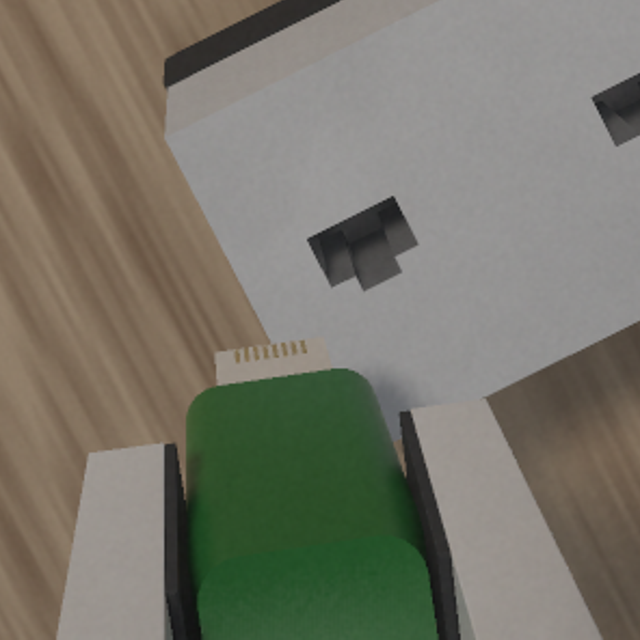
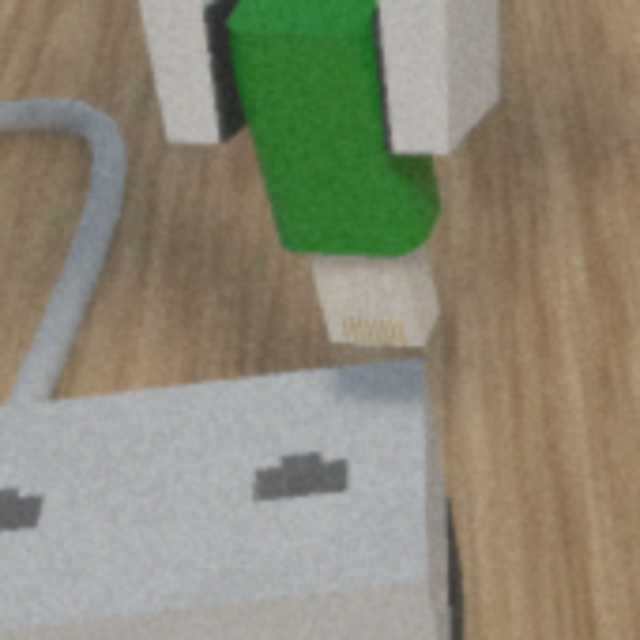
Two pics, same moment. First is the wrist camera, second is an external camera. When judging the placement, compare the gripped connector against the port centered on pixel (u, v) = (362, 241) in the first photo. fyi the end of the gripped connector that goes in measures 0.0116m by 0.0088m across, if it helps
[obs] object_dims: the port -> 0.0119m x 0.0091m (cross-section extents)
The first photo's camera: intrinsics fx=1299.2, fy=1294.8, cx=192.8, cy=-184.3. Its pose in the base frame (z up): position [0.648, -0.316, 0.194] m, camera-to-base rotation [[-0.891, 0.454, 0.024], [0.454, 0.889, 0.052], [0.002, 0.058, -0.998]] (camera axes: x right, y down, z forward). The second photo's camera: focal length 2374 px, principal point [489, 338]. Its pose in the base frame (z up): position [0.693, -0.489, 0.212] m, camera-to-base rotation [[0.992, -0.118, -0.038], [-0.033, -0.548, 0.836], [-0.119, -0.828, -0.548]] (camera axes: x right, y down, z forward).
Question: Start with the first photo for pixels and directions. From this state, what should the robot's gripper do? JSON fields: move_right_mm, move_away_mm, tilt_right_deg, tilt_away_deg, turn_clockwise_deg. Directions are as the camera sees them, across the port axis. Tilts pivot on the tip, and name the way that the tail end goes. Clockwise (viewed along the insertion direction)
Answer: {"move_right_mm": 13.2, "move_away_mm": -3.4, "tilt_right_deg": -2, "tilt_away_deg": 5, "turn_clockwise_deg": -19}
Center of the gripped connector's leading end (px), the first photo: [273, 374]
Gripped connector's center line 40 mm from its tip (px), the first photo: [312, 589]
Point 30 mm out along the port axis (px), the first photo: [402, 358]
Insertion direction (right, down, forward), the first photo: [0.00, -0.06, 1.00]
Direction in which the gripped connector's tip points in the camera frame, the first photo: [-0.01, 0.03, 1.00]
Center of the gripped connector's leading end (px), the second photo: [385, 328]
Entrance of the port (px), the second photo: [300, 480]
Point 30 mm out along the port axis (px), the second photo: [258, 276]
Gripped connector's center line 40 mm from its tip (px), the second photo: [316, 40]
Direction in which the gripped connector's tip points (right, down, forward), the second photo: [0.16, 0.78, 0.60]
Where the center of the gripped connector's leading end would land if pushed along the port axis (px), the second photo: [409, 467]
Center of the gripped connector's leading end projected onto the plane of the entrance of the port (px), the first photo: [262, 292]
